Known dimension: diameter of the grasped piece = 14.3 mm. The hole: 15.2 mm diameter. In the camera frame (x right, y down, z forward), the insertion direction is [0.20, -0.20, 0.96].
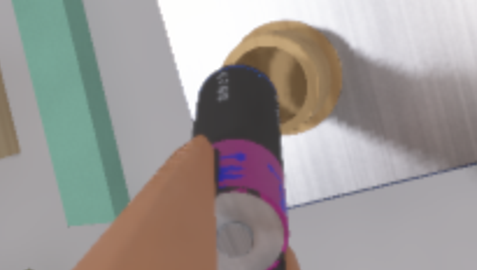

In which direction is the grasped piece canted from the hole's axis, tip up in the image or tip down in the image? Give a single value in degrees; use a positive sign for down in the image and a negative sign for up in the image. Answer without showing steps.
-14
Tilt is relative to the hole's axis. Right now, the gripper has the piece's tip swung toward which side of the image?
Left
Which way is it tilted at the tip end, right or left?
left
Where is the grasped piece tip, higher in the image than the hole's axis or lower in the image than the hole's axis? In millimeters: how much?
lower, 1 mm
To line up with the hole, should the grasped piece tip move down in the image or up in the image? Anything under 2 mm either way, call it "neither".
neither
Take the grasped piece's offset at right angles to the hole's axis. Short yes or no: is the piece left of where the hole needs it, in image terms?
Yes
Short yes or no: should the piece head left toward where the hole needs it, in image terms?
No
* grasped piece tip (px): (237,102)
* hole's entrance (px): (267,86)
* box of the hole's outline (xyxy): [228, 46, 307, 126]
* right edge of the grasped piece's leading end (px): (278,100)
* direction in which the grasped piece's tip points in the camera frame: [-0.02, -0.43, 0.90]
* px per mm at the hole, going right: 5.2
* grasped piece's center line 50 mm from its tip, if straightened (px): (147,148)
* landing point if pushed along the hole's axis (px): (255,93)
